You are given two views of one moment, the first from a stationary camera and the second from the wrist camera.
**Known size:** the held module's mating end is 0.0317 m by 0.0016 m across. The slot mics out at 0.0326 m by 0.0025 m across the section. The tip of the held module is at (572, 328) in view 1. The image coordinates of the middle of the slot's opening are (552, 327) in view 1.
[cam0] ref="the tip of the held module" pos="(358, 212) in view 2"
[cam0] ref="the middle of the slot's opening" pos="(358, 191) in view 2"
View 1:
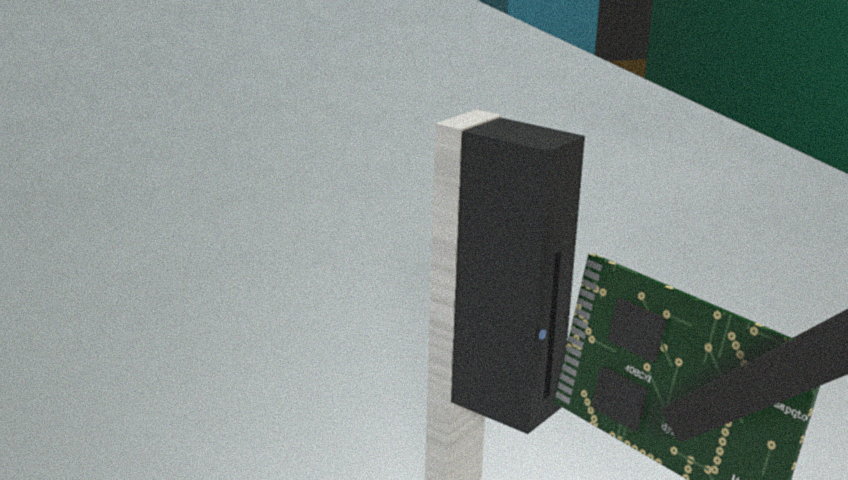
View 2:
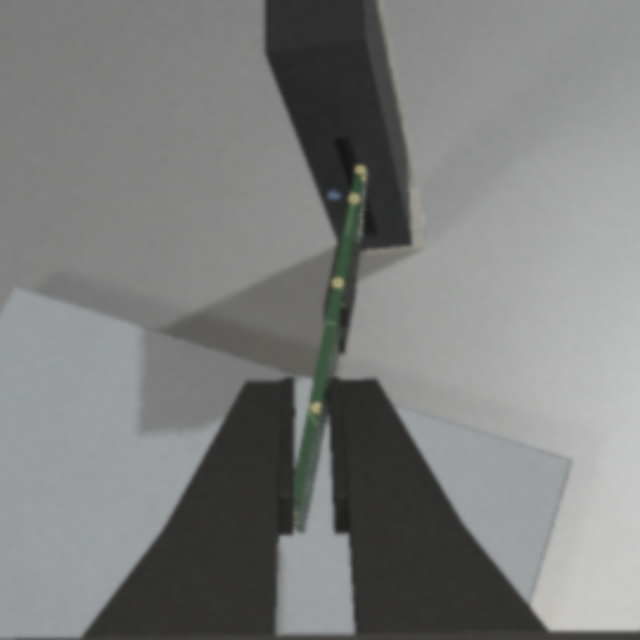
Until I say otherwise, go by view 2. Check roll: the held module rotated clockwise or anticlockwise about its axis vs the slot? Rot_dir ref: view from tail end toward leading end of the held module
Clockwise
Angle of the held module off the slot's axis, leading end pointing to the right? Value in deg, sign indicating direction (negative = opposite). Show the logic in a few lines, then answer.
Leading end at (358, 212)
50 mm back along its center line: (298, 517)
If it were straight, that would be at (369, 520)
The difference has a component of 72.1 px to the left
At about 6.95 px/mm, that's 72.1 / 6.95 = 10.4 mm
Its tail end leans asin(10.4 / 50) = 12° that way, so its leading end points to the right
So: 12
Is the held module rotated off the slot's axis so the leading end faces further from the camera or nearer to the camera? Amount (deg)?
Nearer, 2°
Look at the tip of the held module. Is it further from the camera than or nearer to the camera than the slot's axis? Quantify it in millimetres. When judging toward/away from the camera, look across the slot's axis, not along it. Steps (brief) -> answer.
View 2: leading end at (358, 212), slot at (358, 191)
View 1: leading end at (572, 328), slot at (552, 327)
Let g be the gap along the axis, d the offset away from view 2's camera, and s the offset to the right in view 2
s ≈ -0.1 mm
In view 2 it looks 3.3 mm out along the axis: 0.87 g + 0.5 d = 3.3
In view 1 it looks -1.0 mm across the axis (down is positive): 0.93 d - 0.38 s = -1.0
Solving: g = 4.4 mm, d = -1.1 mm
So: Nearer, 1.1 mm
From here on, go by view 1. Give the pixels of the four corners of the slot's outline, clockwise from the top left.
(555, 254), (561, 250), (549, 395), (543, 400)
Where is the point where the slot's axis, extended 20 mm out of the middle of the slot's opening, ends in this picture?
(643, 358)
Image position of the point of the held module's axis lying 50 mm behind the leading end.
(799, 443)
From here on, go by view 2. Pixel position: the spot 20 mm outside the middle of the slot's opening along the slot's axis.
(362, 302)
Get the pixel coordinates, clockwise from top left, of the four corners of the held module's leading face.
(356, 163), (367, 165), (359, 251), (350, 250)
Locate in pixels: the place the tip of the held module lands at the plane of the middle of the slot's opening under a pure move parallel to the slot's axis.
(357, 188)
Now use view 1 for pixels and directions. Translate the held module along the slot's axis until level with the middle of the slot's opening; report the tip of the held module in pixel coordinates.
(552, 322)
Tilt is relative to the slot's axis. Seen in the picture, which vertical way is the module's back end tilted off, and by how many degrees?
Down, 7°
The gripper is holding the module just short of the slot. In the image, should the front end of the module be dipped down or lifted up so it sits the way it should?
down
